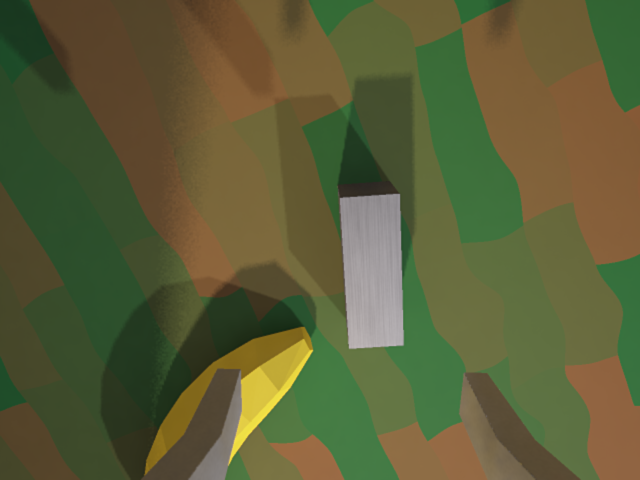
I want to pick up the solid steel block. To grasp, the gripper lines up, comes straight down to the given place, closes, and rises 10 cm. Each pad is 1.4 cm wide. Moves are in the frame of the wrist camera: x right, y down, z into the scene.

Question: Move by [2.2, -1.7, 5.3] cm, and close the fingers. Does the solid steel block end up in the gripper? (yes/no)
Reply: yes

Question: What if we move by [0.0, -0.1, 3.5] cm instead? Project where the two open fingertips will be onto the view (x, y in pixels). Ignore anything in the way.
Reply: [257, 357] and [433, 360]

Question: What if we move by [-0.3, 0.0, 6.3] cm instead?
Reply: [258, 344] and [411, 346]

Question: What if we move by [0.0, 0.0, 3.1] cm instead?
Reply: [255, 363] and [436, 366]

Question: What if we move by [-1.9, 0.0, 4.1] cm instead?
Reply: [207, 356] and [377, 359]

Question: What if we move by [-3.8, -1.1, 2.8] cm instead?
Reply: [146, 333] and [330, 336]

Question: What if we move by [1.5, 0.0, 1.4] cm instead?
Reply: [295, 377] and [496, 380]
